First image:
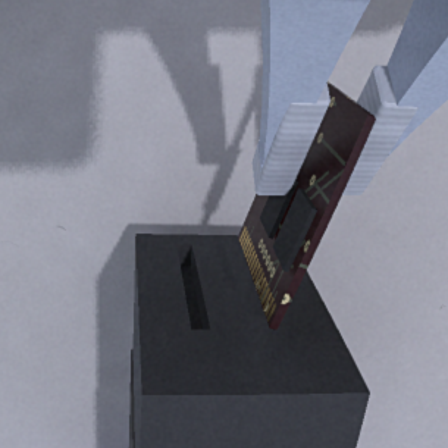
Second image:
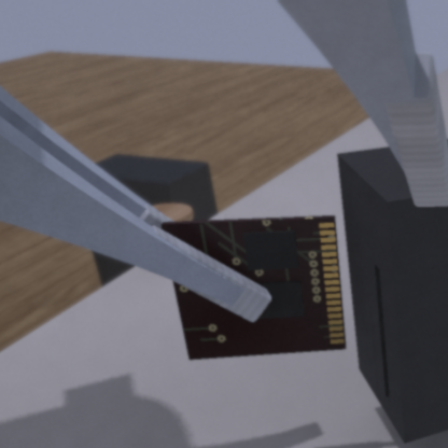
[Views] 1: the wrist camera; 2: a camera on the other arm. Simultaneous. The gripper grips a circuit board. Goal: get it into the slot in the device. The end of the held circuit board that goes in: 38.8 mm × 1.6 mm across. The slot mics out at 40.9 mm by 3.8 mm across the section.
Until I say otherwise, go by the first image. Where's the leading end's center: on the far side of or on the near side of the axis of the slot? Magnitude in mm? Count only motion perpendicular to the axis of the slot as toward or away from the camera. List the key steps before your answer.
The first image: leading end at (254, 278), slot at (191, 282)
The second image: leading end at (341, 285), slot at (382, 336)
Let g be the gap along the axis, d the offset away from the first image's camera, and s the offset to the right in the first image
s ≈ 13.1 mm
In the first image it looks 1.5 mm out along the axis: 0.9 g + 0.44 d - 0.02 s = 1.5
In the second image it looks -15.8 mm across the axis (down is positive): 0.75 d - 0.67 s = -15.8
Solving: g = 6.5 mm, d = -9.4 mm
Final answer: 9.4 mm to the near side

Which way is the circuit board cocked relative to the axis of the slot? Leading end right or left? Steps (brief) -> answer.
Leading end at (254, 278)
30 mm back along its center line: (315, 142)
If it were straight, that would be at (268, 132)
The difference has a component of 47.7 px right
At about 5.35 px/mm, that's 47.7 / 5.35 = 8.9 mm
Its back end leans asin(8.9 / 30) = 17° that way, so its leading end points left
Final answer: left
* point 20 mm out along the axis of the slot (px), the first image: (196, 195)
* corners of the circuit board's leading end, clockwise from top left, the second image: (335, 215), (346, 346), (346, 349), (335, 217)
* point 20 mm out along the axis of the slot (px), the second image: (306, 355)
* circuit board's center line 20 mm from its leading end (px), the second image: (262, 289)
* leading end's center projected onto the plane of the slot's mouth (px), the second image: (365, 280)
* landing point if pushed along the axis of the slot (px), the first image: (251, 307)
